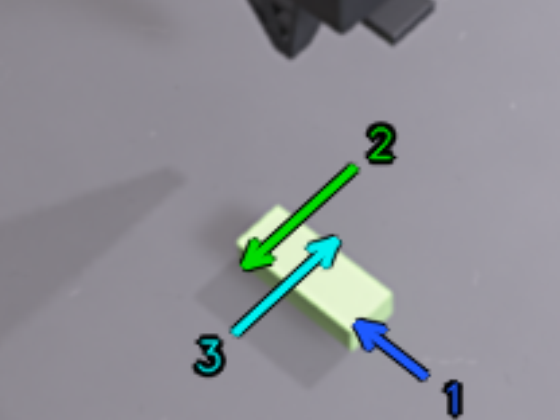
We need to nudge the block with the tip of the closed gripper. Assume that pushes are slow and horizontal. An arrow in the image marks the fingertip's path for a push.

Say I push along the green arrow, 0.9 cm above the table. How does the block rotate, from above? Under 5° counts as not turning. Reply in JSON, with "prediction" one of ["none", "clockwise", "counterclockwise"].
{"prediction": "counterclockwise"}
